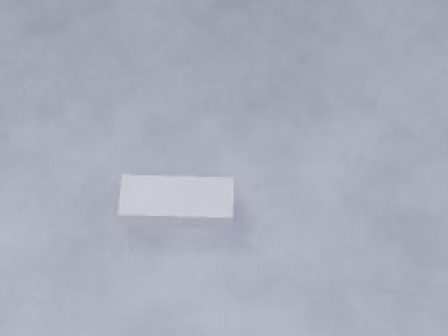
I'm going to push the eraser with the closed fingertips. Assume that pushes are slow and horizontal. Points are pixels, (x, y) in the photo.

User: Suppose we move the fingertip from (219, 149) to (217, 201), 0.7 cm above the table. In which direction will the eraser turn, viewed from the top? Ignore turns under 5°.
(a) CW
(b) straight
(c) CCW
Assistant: a
